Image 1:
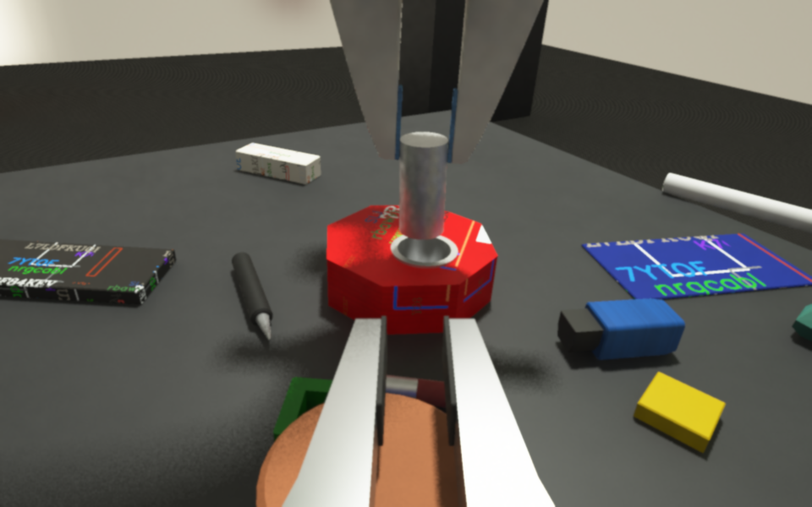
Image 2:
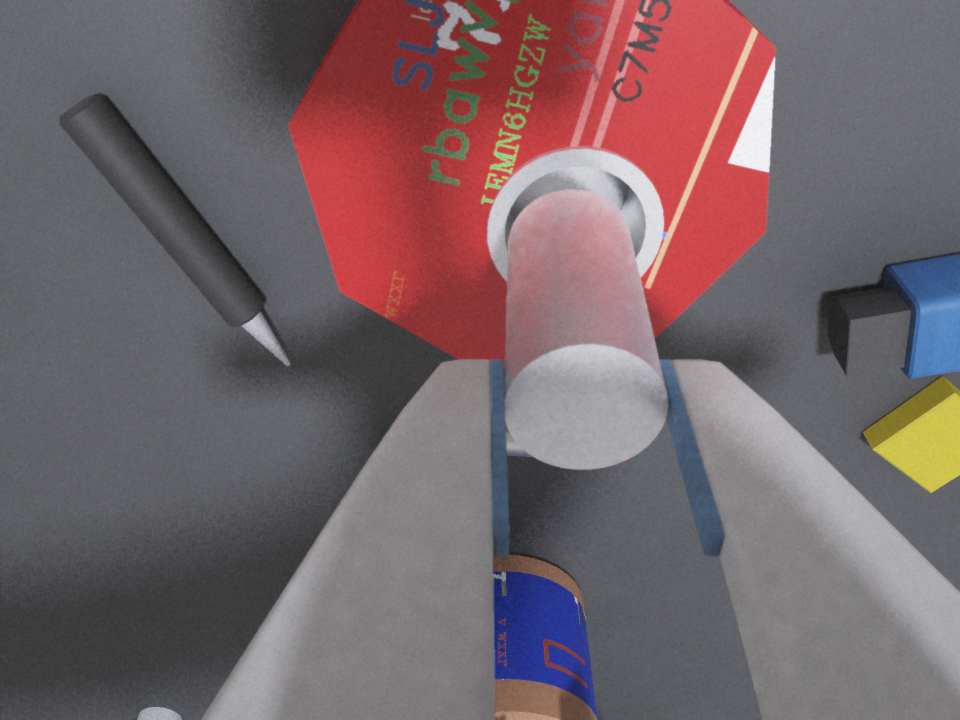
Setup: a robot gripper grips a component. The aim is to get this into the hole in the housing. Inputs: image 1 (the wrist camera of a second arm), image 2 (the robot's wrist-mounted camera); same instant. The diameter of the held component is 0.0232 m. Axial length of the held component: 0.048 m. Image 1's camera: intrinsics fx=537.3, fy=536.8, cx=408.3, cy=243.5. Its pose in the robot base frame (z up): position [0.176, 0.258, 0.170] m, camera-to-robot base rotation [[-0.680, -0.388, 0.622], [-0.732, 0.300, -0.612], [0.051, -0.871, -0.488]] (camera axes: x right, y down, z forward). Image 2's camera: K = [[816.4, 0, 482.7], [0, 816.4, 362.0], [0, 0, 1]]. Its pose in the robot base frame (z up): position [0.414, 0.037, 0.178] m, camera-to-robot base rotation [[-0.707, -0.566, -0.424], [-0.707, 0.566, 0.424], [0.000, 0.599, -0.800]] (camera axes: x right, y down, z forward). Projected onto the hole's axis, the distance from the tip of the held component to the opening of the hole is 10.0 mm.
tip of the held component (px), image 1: (421, 229)
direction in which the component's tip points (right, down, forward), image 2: [0.04, -0.60, 0.80]
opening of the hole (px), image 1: (424, 248)
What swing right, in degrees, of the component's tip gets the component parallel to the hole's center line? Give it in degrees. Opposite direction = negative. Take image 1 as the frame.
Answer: -2
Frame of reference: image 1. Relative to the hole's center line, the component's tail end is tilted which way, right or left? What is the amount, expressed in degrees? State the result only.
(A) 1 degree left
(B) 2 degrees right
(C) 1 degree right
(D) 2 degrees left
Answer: D
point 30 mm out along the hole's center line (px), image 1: (428, 196)
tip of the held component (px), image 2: (569, 246)
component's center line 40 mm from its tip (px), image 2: (581, 374)
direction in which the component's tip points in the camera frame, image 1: [-0.01, 0.87, 0.49]
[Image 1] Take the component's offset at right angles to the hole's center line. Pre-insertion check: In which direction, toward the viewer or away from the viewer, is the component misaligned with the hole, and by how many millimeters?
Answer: Away from the viewer, 3 mm
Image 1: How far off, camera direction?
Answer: 3 mm too far from the camera.
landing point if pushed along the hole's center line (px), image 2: (564, 221)
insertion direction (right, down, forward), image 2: [0.00, -0.60, 0.80]
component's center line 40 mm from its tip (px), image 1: (423, 156)
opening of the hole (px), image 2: (575, 233)
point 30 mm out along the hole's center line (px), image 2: (590, 315)
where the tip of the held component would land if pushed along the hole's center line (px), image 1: (420, 245)
